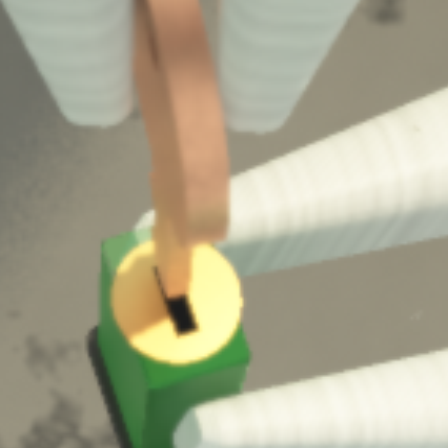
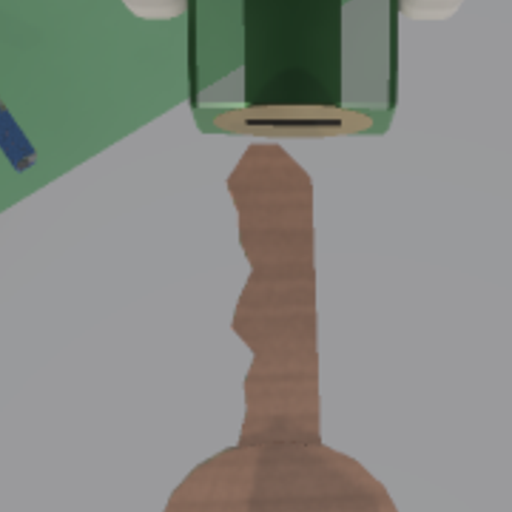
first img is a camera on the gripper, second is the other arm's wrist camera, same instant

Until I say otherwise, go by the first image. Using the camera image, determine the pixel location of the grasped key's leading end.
(169, 268)
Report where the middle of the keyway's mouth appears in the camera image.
(176, 299)
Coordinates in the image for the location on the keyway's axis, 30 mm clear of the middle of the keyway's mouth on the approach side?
(197, 161)
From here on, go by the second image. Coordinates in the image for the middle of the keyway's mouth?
(293, 122)
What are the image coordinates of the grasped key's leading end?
(263, 145)
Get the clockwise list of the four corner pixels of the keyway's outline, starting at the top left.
(245, 118), (341, 119), (340, 125), (246, 125)
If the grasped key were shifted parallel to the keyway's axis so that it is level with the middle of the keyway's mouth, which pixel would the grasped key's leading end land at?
(262, 122)
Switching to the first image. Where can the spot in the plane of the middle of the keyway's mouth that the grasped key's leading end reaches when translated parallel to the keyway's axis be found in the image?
(168, 276)
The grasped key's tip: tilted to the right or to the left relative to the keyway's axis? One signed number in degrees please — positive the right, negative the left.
2.5
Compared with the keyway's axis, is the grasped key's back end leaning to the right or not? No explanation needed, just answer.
No
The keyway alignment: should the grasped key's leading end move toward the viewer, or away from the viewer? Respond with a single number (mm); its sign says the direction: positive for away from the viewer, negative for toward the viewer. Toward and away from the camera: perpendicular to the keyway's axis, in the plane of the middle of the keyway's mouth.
-2.5
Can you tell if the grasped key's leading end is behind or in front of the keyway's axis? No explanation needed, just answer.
Behind
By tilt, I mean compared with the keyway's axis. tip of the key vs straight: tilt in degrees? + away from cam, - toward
+3.3°
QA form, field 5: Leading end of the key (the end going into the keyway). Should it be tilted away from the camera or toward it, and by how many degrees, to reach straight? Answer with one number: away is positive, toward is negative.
-3.3°
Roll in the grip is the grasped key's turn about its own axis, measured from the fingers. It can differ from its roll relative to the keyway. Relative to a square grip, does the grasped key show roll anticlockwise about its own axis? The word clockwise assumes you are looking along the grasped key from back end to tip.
Yes
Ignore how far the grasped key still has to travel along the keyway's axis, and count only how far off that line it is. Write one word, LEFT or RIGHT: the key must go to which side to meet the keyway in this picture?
RIGHT
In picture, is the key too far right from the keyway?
No
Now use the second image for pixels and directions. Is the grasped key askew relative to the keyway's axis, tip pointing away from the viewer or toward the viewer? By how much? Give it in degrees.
3.7° toward
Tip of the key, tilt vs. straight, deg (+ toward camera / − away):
3.7°
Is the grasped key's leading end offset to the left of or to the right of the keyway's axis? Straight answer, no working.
Left
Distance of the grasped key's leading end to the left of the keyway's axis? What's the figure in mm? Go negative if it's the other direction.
2.8
